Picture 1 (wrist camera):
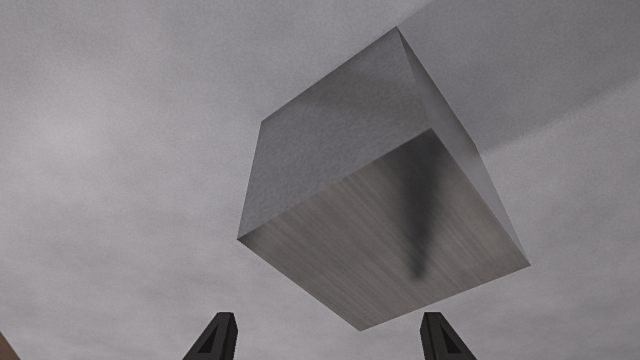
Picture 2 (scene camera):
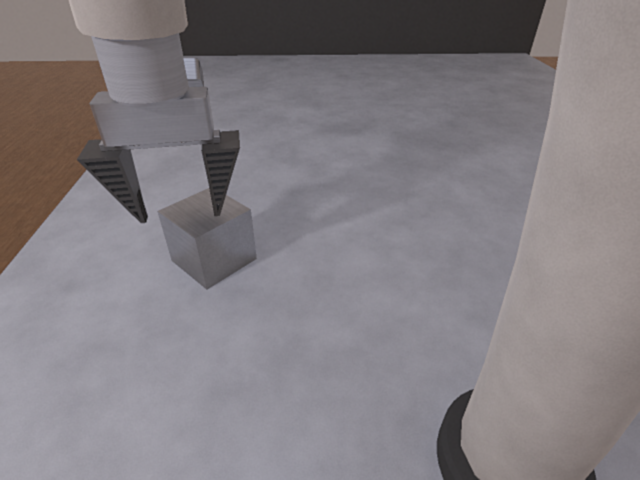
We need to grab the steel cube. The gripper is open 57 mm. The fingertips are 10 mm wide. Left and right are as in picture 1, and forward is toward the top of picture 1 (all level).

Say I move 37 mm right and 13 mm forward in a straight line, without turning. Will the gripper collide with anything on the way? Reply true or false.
false
